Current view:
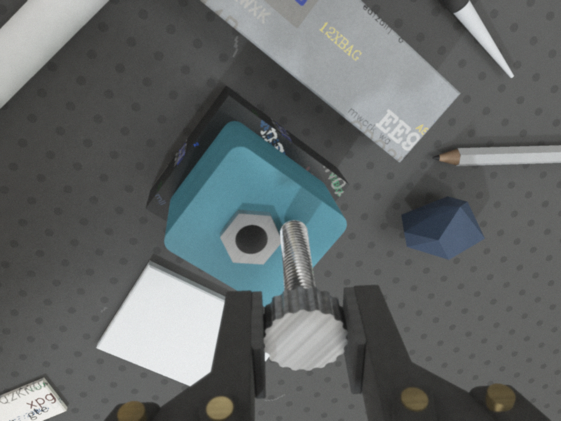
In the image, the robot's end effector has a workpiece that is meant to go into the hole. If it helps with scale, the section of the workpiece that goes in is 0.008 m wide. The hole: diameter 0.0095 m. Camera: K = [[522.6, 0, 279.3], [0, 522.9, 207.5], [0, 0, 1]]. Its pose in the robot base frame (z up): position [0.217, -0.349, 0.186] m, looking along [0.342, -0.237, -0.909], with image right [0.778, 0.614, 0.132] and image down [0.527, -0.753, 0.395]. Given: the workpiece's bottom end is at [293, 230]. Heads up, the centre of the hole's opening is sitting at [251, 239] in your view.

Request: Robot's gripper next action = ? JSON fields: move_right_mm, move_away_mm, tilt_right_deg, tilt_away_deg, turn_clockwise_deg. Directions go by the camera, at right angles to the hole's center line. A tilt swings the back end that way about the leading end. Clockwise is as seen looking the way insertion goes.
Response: {"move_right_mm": -12.5, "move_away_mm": -0.4, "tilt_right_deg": 7, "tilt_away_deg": -8, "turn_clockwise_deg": 0}
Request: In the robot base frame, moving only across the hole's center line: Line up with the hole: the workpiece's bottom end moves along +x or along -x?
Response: -x
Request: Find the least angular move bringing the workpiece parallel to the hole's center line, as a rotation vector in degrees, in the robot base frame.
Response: [-10, -1, 0]
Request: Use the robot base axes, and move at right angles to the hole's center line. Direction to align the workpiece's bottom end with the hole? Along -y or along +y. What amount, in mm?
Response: 10 mm -y
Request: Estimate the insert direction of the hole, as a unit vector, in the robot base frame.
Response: [0.00, 0.00, -1.00]
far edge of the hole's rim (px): [255, 253]
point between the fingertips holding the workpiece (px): [302, 314]
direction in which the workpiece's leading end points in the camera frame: [-0.04, -0.54, 0.84]
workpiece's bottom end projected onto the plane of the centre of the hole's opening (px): [293, 229]
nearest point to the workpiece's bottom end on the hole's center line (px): [251, 240]
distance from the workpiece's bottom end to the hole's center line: 13 mm
